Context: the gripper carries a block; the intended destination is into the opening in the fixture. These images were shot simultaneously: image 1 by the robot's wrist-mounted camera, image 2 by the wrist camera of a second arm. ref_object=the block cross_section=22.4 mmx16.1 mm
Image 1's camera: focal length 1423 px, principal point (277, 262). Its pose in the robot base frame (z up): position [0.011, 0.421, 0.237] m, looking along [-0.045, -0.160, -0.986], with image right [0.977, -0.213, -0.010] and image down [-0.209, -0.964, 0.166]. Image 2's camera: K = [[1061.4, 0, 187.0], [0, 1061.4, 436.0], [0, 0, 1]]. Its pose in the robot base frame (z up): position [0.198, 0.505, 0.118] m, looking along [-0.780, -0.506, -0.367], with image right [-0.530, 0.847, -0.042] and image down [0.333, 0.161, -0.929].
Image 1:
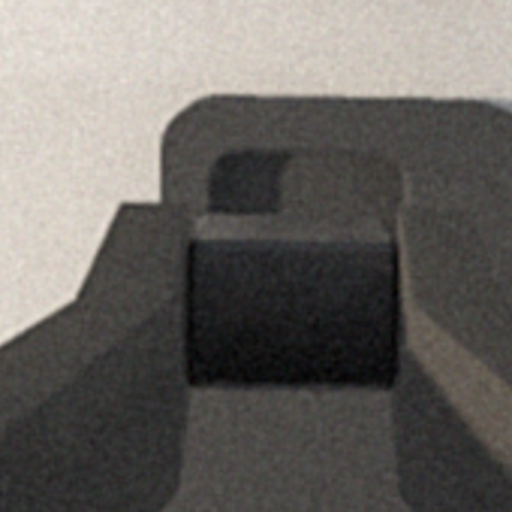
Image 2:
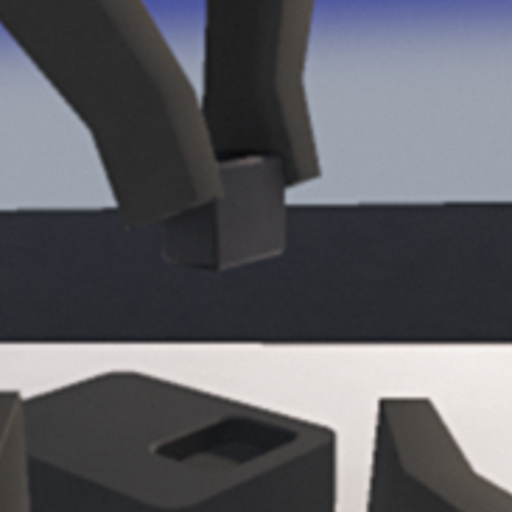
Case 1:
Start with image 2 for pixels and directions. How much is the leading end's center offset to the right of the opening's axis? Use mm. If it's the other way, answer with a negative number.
1
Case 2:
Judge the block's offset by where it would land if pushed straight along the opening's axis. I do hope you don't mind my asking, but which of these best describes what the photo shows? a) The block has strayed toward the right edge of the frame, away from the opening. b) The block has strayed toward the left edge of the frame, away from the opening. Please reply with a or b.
a
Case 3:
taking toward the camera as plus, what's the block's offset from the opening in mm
-2 mm
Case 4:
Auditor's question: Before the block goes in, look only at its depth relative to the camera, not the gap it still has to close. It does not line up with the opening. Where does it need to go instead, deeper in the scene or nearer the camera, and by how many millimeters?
Nearer the camera, 2 mm
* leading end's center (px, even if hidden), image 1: (291, 281)
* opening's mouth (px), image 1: (307, 229)
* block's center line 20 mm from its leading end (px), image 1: (292, 316)
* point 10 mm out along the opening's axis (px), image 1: (308, 239)
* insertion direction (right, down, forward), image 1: [0.01, -0.17, 0.99]
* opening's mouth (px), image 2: (224, 441)
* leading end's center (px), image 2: (225, 257)
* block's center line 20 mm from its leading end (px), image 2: (222, 161)
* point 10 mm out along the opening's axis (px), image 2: (223, 399)
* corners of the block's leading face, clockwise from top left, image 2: (167, 262), (234, 245), (282, 252), (216, 270)
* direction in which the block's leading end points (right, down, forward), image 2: [0.05, 0.93, 0.37]
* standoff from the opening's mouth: 42 mm
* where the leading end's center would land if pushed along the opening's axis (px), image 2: (231, 438)
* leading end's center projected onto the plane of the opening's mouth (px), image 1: (291, 231)
